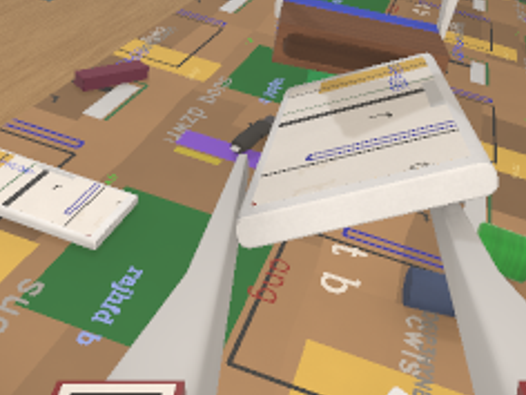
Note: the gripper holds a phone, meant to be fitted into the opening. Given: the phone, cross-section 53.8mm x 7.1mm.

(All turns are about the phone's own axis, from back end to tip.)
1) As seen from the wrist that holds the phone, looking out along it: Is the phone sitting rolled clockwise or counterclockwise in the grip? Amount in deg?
15° counterclockwise
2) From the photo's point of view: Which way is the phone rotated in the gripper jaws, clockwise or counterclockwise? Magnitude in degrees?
15° counterclockwise
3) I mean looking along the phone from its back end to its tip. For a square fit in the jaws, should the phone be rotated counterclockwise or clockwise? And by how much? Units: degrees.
15° clockwise
